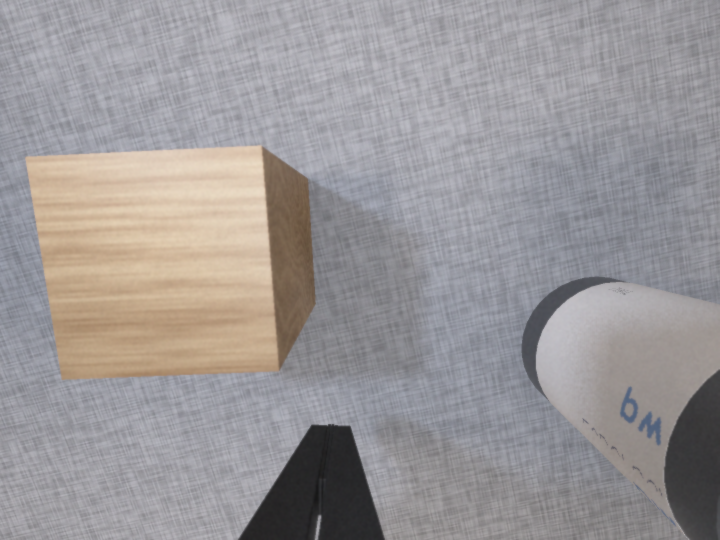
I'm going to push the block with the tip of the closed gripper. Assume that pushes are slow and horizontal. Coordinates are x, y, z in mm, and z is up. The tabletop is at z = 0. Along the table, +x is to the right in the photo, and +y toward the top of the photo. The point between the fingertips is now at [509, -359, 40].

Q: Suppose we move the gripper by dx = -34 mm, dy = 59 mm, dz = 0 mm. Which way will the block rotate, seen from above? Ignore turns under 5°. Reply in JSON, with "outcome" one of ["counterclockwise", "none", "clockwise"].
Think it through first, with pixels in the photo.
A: The push goes from [330, 438] to [232, 284].
In the photo, it goes mostly up.
The center of mass is at [216, 253].
The push's line passes through the center of mass.
Pushing up, through the center of mass, slides it with almost no turn.
Answer: {"outcome": "none"}

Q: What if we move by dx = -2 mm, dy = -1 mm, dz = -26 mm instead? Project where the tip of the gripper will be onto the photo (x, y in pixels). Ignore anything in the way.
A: [331, 406]
